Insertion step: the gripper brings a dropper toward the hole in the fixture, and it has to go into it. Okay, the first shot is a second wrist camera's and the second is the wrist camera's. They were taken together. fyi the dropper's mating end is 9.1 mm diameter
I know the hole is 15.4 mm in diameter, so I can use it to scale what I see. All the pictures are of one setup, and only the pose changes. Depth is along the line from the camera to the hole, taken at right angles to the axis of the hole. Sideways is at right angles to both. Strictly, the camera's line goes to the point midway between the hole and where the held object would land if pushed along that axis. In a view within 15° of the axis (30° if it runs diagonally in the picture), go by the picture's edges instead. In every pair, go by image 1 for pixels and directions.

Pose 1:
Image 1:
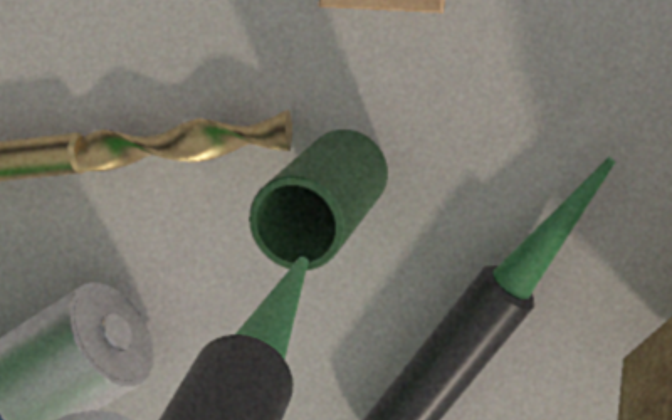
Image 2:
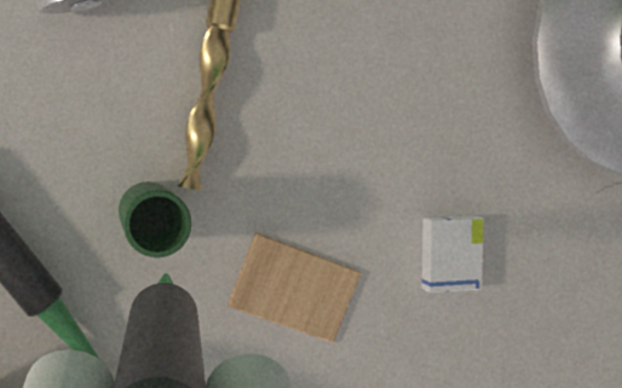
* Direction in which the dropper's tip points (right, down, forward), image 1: [0.17, -0.37, 0.91]
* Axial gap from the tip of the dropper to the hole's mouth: 25.5 mm

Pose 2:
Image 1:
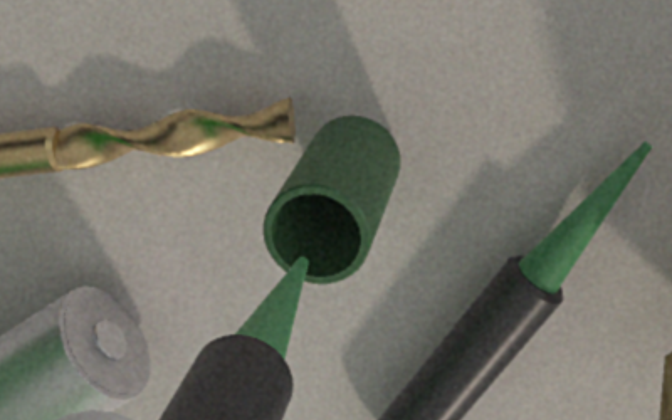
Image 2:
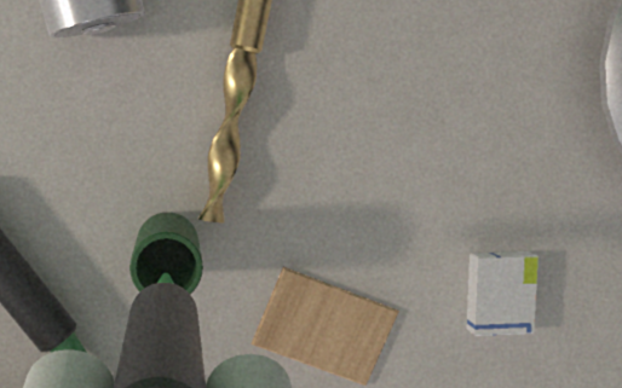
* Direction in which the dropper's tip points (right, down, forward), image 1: [0.17, -0.37, 0.91]
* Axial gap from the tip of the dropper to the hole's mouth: 10.0 mm

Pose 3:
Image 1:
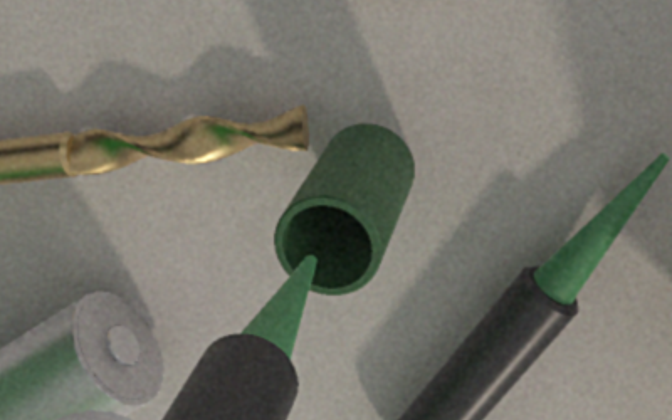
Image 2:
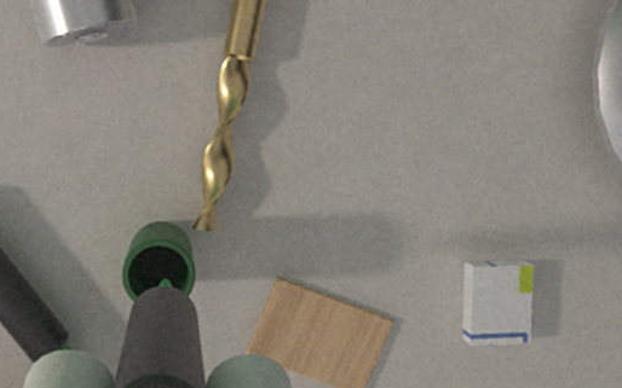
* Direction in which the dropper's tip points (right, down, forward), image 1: [0.19, -0.37, 0.91]
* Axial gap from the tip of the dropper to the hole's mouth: 8.5 mm

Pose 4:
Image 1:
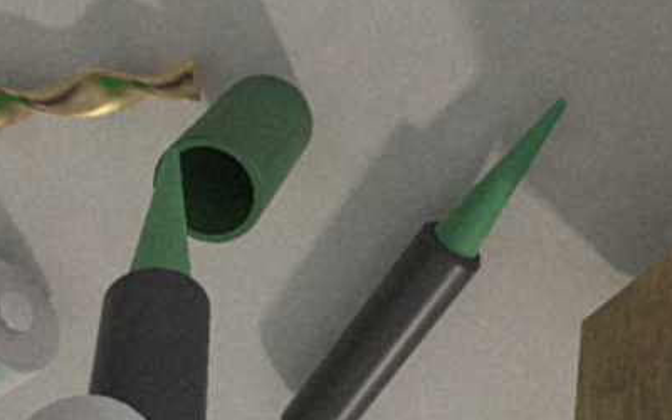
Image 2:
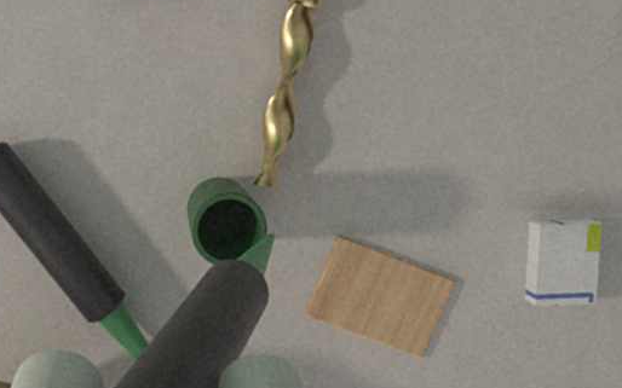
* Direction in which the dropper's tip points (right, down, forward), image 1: [-0.09, -0.58, 0.81]
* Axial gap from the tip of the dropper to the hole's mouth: 6.8 mm

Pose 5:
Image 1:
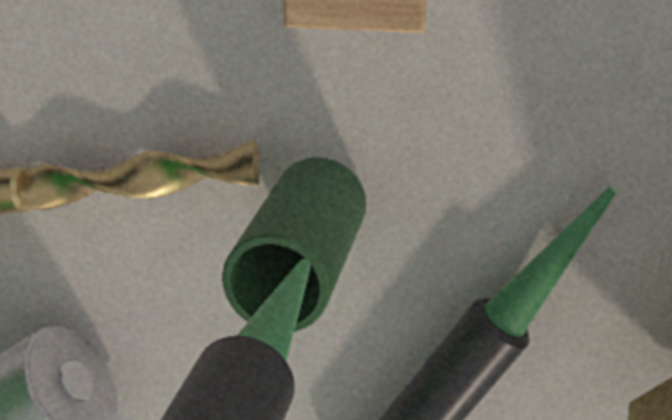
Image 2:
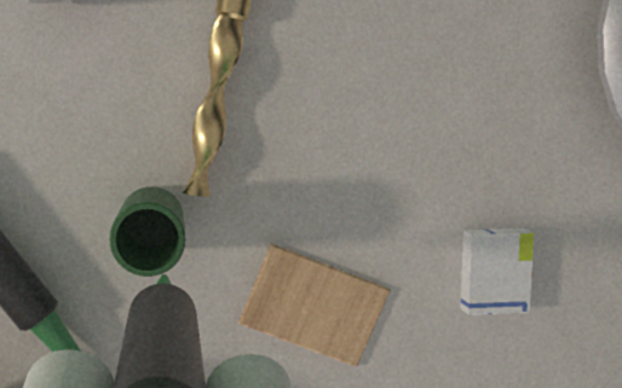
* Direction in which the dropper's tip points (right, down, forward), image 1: [0.18, -0.36, 0.91]
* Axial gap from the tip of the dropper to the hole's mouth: 4.8 mm
